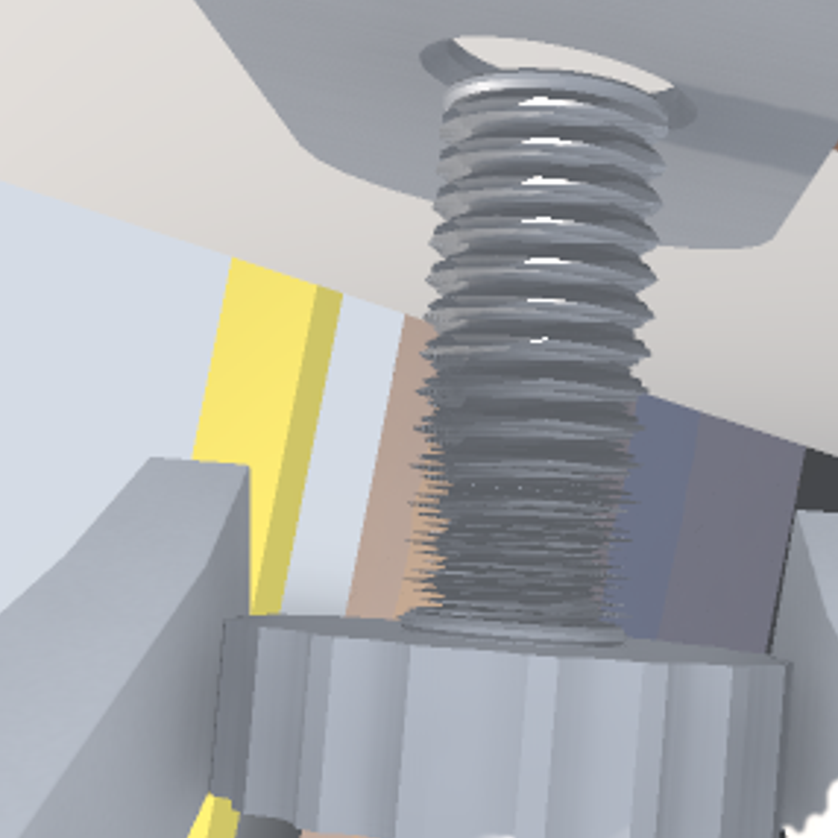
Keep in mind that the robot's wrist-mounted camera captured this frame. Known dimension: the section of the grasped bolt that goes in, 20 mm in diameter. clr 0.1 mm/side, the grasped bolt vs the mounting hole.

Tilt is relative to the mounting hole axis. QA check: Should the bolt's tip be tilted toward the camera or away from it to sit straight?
The tip should be tilted 2° toward the camera.
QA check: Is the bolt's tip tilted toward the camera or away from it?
The tip is tilted 2° away from the camera.
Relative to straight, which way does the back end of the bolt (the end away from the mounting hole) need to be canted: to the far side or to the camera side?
Far side
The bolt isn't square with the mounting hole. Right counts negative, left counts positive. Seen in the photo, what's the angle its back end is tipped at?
-7°
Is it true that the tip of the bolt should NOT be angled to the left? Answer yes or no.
yes
